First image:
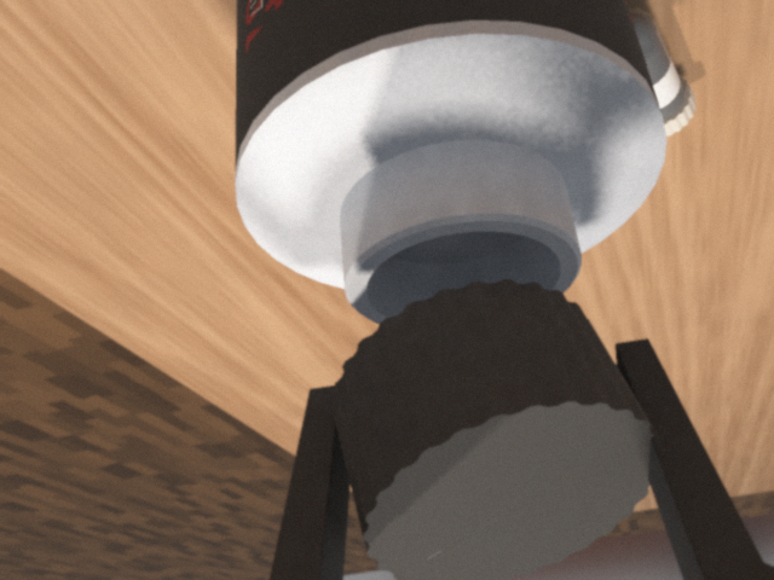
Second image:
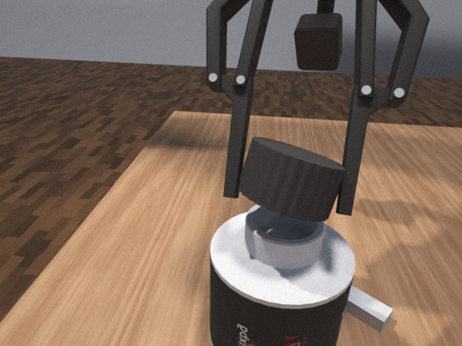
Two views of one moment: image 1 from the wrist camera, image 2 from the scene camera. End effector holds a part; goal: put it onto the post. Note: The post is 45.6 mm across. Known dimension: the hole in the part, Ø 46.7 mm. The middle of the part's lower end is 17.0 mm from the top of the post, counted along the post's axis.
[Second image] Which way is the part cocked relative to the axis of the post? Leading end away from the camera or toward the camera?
toward

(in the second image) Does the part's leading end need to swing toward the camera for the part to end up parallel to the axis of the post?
no

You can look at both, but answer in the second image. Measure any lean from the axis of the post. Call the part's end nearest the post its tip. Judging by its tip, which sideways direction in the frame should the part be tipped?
Right

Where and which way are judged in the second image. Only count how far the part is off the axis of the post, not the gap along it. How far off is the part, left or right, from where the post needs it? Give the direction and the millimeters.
2.7 mm left

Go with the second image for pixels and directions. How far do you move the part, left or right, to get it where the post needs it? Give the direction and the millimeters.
2.7 mm right

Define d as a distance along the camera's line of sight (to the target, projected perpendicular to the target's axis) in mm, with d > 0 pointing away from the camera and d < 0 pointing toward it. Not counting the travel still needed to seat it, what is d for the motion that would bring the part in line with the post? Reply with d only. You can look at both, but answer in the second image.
7.0

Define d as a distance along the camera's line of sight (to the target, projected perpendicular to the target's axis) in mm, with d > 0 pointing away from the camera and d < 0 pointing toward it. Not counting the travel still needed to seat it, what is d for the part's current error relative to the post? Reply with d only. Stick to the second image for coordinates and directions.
-7.0

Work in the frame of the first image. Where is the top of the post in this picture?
[463, 284]

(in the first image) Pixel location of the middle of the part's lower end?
[465, 382]

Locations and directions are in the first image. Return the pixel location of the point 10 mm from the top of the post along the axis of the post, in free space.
[470, 331]

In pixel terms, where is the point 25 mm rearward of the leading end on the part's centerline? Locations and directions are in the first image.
[510, 492]

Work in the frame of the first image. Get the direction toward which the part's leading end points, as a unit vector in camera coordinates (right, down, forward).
[-0.23, -0.66, 0.72]

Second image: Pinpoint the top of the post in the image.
[284, 219]

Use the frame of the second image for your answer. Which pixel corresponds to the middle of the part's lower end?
[282, 200]

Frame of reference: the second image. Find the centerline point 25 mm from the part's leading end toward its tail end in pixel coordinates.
[297, 156]

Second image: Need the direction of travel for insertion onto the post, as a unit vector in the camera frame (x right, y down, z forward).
[-0.03, 0.89, 0.46]

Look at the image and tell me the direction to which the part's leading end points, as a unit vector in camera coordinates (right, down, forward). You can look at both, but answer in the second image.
[-0.29, 0.93, 0.23]

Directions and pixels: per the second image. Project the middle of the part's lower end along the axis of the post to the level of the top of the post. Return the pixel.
[279, 225]

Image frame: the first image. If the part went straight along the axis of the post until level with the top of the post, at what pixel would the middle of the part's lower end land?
[454, 303]

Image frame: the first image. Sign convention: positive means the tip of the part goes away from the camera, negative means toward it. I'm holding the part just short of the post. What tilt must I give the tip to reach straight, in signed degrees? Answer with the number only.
-17

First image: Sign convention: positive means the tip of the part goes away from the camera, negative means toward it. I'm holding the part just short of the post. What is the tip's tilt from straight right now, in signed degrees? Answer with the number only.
17

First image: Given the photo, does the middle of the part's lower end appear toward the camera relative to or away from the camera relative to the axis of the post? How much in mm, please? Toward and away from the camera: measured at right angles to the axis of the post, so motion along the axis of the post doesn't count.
away, 7.2 mm
